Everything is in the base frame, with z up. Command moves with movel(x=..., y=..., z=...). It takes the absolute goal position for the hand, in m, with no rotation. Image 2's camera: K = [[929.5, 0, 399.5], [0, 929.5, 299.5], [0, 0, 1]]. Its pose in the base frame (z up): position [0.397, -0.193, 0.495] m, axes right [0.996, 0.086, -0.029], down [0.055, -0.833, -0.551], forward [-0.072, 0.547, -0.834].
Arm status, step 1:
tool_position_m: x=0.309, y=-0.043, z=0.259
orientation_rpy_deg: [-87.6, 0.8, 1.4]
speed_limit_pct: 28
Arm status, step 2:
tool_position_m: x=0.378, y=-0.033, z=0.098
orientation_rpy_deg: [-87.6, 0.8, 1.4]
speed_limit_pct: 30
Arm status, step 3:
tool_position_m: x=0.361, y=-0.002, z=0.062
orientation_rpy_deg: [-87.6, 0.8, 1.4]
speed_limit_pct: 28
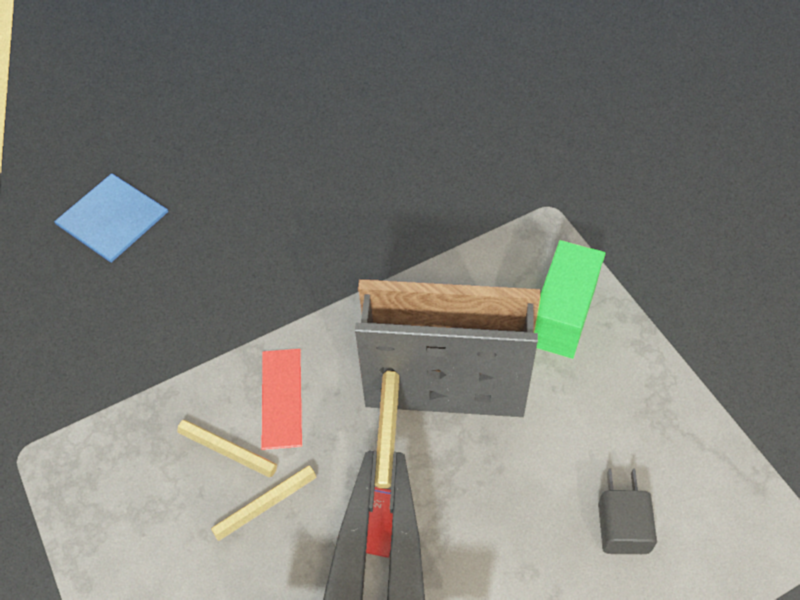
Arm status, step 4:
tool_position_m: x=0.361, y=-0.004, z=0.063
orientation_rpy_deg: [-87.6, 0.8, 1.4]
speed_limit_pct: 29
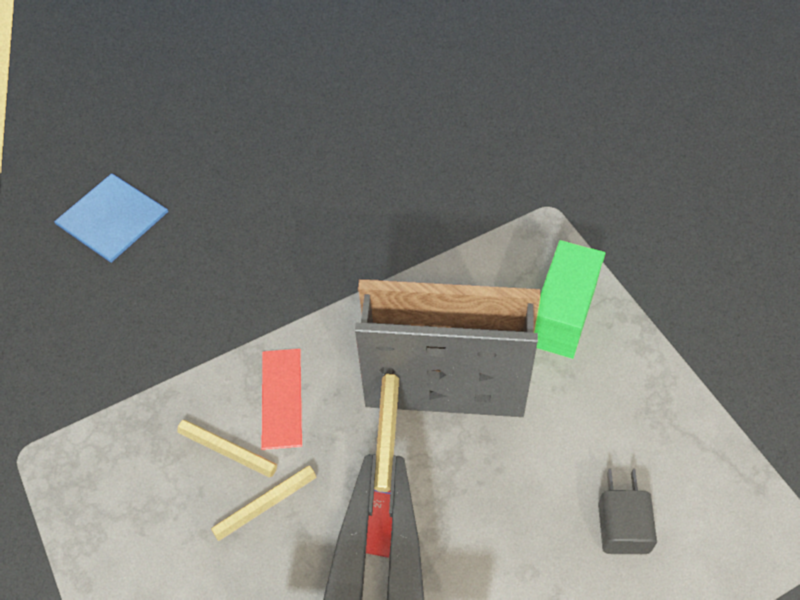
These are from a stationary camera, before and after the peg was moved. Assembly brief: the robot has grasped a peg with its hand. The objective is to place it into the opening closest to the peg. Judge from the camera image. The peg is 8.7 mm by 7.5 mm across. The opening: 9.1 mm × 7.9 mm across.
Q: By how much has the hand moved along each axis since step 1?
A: x=0.052, y=0.039, z=-0.196

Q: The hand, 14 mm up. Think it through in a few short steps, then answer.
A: Now at x=0.361, y=-0.004, z=0.063
Move by x=0.000, y=0.000, z=0.014
x: 0.361 + 0.000 = 0.361
y: -0.004 + 0.000 = -0.004
z: 0.063 + 0.014 = 0.077
Final answer: movel(x=0.361, y=-0.004, z=0.077)
